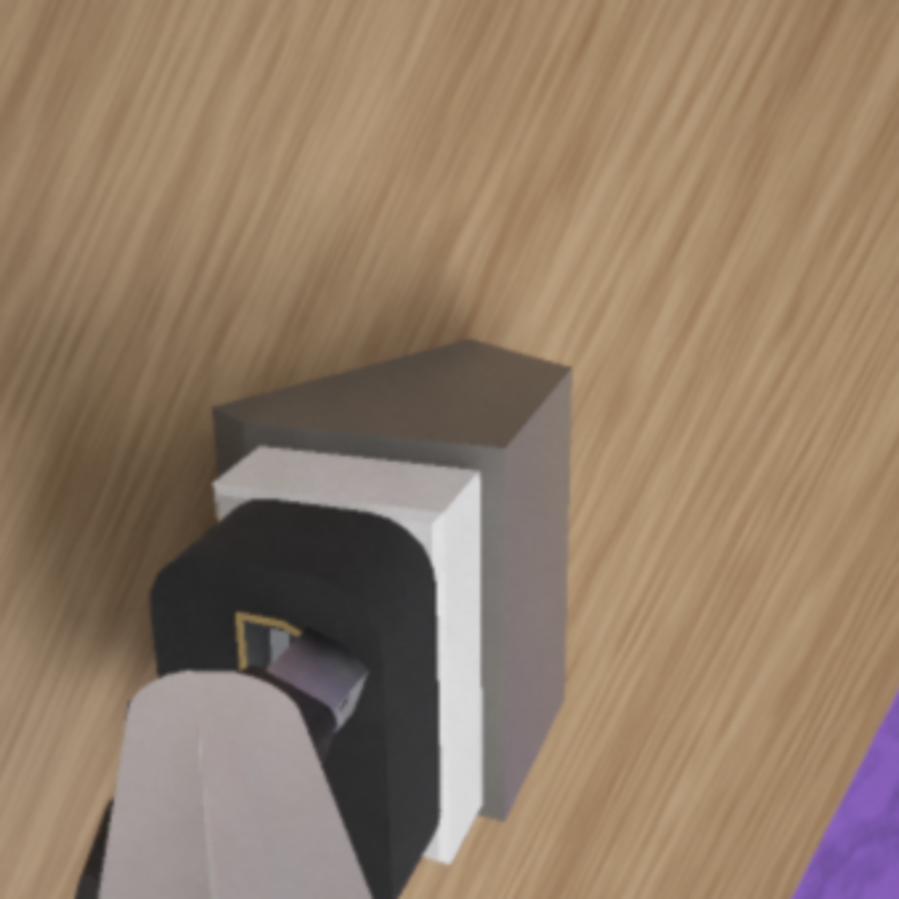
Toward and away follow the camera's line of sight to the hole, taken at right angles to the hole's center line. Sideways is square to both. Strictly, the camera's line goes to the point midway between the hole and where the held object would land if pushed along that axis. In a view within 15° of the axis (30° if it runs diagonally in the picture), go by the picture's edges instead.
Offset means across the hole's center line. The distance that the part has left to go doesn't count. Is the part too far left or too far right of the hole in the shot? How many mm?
Right, 4.8 mm

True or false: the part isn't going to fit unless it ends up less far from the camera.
False

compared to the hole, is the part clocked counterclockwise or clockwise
clockwise

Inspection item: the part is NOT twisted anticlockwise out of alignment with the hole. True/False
True

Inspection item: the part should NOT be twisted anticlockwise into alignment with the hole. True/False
False
